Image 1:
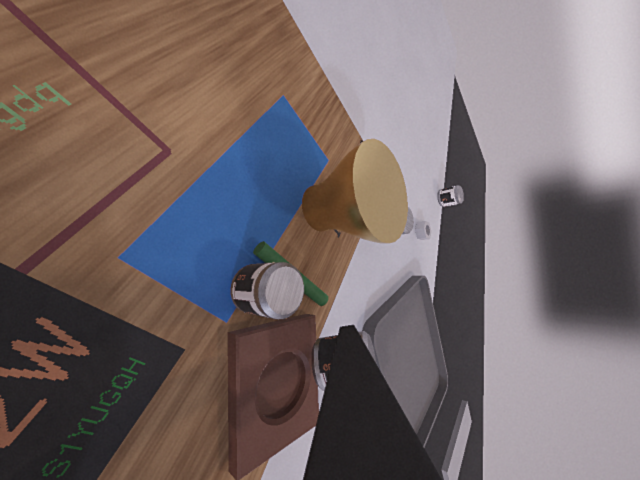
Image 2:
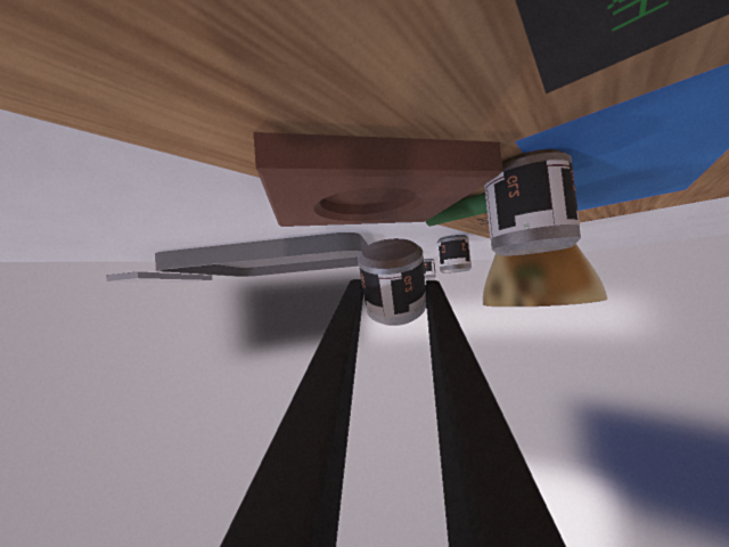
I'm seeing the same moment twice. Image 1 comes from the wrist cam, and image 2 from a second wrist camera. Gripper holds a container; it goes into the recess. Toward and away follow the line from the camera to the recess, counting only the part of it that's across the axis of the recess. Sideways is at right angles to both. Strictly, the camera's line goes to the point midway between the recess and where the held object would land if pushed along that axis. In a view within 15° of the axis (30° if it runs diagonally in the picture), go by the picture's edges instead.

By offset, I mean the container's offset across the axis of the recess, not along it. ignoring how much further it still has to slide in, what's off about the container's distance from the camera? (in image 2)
it's too far
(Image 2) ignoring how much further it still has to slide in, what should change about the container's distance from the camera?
make it closer
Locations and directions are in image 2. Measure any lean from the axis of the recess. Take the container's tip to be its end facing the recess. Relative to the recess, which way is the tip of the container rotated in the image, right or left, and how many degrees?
Left, 2 degrees
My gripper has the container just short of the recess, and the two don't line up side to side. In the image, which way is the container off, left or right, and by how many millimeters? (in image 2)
Right, 5.9 mm
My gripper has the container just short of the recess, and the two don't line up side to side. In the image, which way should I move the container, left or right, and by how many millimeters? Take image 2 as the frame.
Left, 5.9 mm
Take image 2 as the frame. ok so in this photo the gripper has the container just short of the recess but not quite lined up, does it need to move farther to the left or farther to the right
farther to the left
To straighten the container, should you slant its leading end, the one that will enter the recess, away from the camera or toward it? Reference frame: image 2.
away
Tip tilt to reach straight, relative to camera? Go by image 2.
31° away from the camera.
